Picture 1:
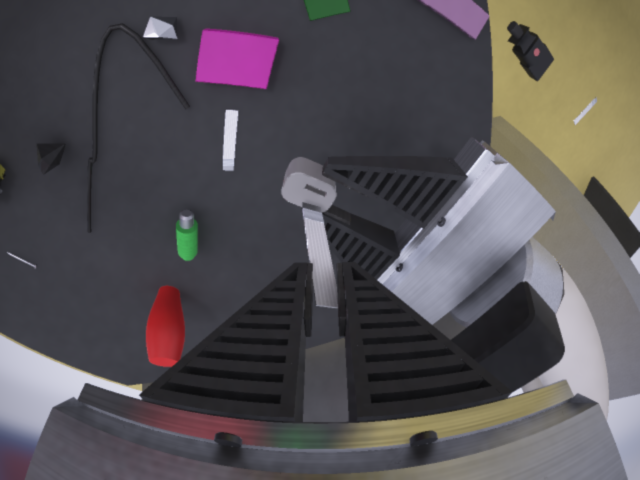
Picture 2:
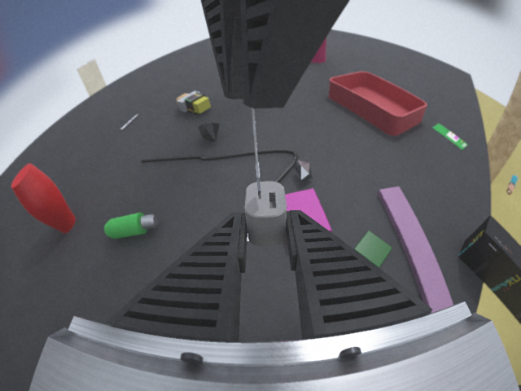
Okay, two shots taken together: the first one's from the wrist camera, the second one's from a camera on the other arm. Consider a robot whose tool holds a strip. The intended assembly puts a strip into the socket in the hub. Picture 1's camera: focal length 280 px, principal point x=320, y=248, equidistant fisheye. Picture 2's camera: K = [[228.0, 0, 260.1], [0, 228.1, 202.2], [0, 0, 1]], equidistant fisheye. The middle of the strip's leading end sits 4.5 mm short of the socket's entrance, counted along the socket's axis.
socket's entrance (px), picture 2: x=272, y=199
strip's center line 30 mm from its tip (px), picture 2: x=253, y=115
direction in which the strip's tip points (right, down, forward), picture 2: [0.05, 0.68, 0.73]

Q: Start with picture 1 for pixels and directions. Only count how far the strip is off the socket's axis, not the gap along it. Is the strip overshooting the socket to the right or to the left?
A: left
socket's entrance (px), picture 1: x=315, y=190
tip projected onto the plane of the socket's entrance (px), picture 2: x=259, y=200

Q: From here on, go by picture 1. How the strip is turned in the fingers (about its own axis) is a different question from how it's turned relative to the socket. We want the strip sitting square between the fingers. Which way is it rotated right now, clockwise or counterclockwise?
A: Right now it's rotated clockwise, by 26°.

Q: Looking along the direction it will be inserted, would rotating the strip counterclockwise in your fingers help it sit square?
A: Yes

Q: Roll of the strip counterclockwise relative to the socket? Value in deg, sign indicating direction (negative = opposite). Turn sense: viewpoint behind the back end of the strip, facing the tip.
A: +2
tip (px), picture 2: x=259, y=190

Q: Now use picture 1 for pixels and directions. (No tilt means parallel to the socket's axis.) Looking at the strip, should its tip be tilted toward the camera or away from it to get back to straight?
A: away

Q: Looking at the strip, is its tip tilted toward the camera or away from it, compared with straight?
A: toward
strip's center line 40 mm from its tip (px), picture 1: x=324, y=283

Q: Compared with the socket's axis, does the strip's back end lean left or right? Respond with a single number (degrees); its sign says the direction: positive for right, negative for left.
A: +8

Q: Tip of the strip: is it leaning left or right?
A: Left.
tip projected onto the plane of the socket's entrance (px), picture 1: x=311, y=199
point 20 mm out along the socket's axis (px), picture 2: x=271, y=151
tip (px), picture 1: x=311, y=205

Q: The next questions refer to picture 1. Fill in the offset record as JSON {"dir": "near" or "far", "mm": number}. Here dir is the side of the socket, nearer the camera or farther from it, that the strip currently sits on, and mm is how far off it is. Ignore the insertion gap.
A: {"dir": "far", "mm": 4.5}

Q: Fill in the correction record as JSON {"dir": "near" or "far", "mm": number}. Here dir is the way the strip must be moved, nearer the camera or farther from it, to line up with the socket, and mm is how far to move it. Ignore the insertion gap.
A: {"dir": "near", "mm": 4.5}
